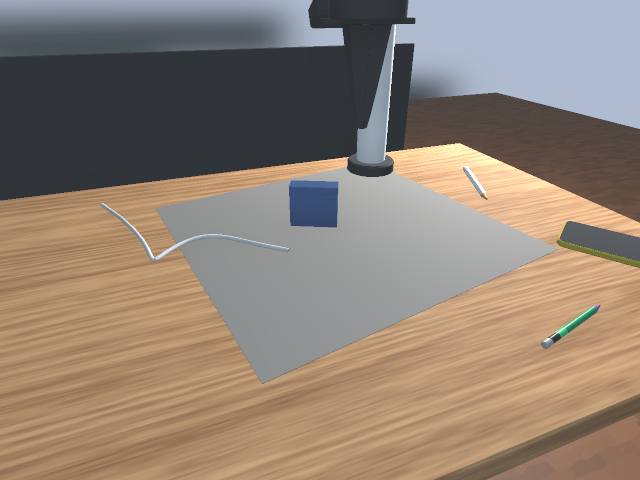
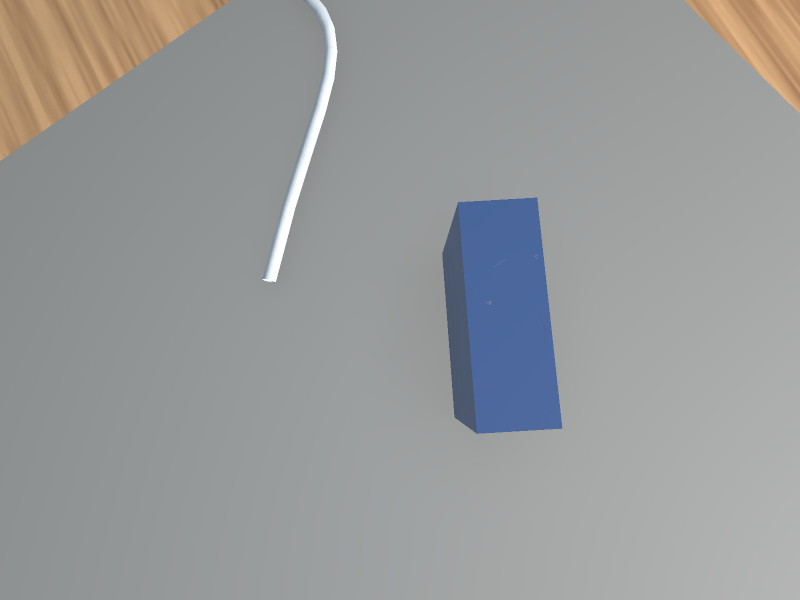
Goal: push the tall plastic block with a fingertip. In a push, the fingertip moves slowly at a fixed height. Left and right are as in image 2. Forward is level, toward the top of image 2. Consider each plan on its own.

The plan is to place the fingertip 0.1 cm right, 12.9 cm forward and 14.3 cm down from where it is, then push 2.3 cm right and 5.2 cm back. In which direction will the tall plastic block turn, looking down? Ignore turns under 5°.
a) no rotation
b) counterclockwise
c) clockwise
a

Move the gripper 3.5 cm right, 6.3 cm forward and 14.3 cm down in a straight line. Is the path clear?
No.

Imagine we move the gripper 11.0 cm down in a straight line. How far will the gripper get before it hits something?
All the way

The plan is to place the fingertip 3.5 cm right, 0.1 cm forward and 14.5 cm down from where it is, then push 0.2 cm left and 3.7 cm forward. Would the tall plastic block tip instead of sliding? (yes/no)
no

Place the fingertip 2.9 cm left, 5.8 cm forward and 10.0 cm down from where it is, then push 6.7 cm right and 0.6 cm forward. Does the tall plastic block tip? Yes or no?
Yes

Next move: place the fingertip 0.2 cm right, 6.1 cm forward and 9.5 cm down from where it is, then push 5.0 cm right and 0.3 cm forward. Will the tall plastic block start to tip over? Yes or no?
Yes

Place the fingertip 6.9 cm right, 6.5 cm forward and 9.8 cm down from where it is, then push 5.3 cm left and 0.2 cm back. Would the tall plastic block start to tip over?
Yes.

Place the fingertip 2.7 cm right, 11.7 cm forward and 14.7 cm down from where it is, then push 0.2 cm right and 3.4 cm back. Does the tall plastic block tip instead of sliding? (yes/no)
no

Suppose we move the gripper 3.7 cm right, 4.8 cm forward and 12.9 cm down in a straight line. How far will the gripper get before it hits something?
About 10.0 cm
